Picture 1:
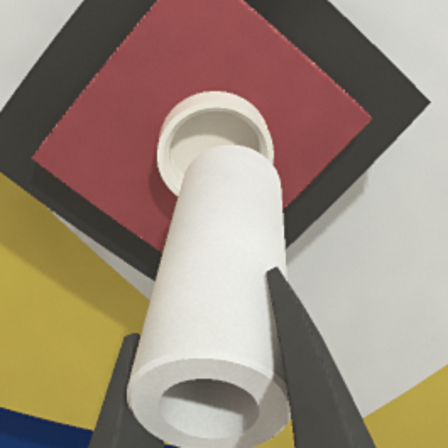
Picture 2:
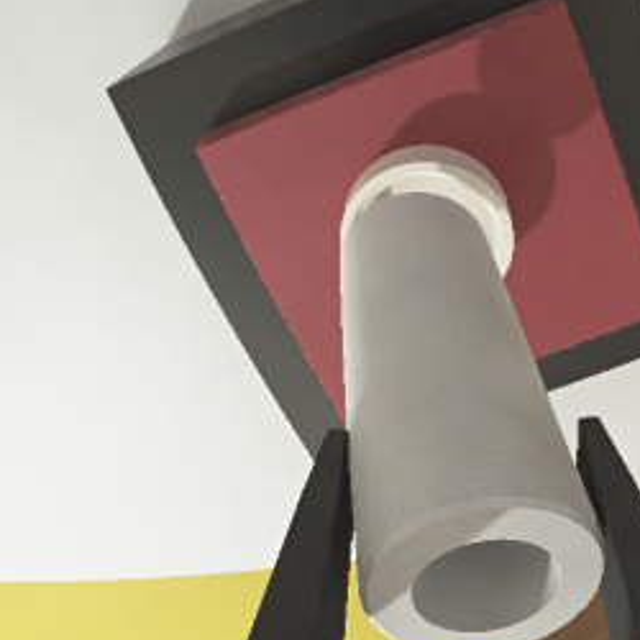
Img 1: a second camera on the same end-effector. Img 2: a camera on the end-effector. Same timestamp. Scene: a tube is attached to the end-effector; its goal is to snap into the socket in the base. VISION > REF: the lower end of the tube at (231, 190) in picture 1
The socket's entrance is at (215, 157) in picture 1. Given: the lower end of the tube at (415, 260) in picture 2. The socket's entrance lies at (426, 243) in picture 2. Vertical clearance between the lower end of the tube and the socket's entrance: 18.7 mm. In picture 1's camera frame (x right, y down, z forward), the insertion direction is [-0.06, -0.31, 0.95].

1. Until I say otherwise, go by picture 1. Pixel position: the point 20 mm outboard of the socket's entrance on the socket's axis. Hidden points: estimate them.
(218, 182)

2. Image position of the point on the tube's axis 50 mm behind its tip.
(221, 287)

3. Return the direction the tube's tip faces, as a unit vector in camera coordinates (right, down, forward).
[0.06, -0.34, 0.94]

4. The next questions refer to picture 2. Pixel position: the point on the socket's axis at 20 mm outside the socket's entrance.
(426, 284)

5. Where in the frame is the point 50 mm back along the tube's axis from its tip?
(445, 406)

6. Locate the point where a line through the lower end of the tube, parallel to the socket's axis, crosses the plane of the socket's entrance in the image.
(416, 224)

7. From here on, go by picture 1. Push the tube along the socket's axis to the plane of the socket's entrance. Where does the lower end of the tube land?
(227, 165)

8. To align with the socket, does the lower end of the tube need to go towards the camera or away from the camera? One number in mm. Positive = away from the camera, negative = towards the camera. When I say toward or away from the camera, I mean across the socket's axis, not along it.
-3.9

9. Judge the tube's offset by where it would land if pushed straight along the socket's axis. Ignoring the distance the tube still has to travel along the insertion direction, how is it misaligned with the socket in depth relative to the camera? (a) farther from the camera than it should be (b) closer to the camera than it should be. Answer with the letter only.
a

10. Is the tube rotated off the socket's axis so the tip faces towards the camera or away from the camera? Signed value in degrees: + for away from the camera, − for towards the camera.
-0.9

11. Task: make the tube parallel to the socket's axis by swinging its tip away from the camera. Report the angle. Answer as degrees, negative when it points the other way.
0.9

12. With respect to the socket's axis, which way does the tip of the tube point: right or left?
right

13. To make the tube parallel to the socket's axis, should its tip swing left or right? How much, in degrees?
left, 6.7°

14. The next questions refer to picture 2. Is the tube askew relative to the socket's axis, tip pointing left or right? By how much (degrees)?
left, 6.7°

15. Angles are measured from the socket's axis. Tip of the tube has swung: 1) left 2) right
1
